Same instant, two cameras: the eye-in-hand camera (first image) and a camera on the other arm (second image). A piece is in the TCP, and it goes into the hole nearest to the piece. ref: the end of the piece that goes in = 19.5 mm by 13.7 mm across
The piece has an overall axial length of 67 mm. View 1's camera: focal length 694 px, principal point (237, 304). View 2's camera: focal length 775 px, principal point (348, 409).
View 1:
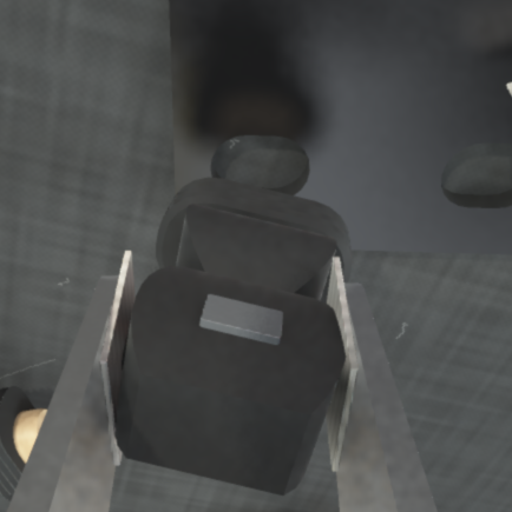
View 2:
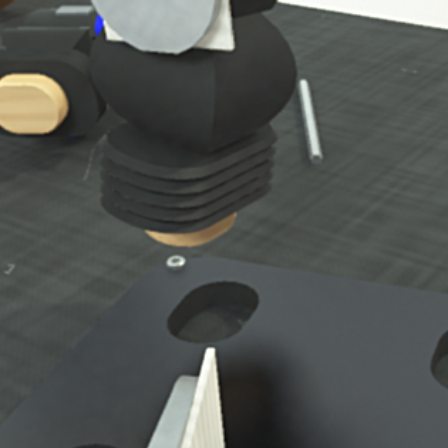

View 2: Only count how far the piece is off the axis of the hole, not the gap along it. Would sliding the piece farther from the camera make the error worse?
Yes
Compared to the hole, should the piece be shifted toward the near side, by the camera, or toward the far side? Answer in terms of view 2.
Toward the near side, 1.4 mm.
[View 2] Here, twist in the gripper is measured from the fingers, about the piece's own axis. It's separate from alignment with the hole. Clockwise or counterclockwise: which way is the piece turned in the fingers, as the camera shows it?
clockwise
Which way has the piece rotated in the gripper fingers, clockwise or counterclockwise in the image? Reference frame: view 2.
Clockwise
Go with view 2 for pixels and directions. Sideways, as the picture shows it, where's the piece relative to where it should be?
Too far left
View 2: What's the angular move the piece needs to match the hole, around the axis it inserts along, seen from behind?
9.8 degrees counterclockwise
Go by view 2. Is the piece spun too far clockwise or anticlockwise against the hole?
clockwise
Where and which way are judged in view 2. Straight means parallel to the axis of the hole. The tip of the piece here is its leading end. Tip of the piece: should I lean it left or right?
Right.
